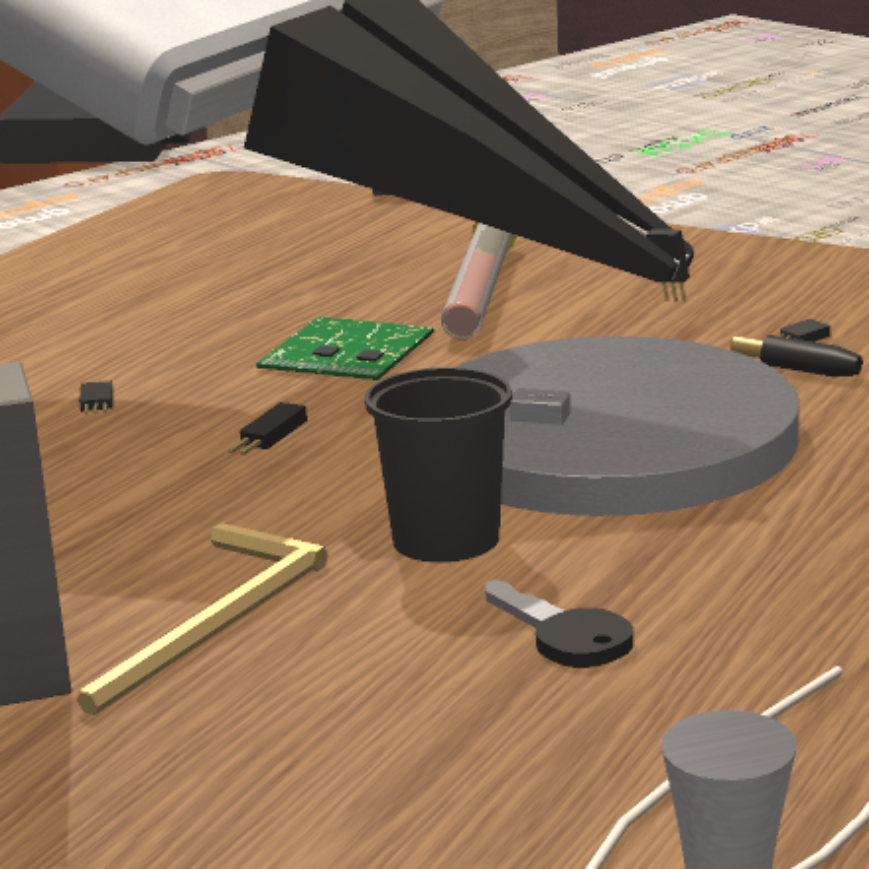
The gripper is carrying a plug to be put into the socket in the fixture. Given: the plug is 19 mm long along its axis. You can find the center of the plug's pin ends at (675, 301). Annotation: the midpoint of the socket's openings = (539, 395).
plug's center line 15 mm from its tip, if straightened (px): (675, 245)
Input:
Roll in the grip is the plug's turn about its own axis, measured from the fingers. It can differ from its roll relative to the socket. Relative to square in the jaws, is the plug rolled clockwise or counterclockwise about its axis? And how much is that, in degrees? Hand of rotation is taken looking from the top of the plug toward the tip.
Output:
Unclear from this view: somewhere between 21.0° clockwise and 20.0° counterclockwise. I'd look again from closer, or from another side.
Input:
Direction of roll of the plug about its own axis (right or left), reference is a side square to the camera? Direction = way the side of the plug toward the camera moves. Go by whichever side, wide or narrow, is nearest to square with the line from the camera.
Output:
left
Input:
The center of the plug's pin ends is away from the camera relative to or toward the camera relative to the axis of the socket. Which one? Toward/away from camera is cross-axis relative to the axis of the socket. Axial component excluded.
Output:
away
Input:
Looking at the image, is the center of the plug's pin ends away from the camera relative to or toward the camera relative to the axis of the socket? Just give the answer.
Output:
away
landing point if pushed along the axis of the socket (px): (676, 384)
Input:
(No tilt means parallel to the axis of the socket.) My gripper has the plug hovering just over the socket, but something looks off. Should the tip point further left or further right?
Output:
Further left.
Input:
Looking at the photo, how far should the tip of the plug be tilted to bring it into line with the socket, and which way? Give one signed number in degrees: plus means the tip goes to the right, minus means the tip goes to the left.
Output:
-9.2°
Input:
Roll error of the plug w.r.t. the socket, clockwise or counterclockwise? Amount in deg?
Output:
Unclear from this view: somewhere between 27.0° clockwise and 14.0° counterclockwise. I'd look again from closer, or from another side.
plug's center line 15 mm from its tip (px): (666, 247)
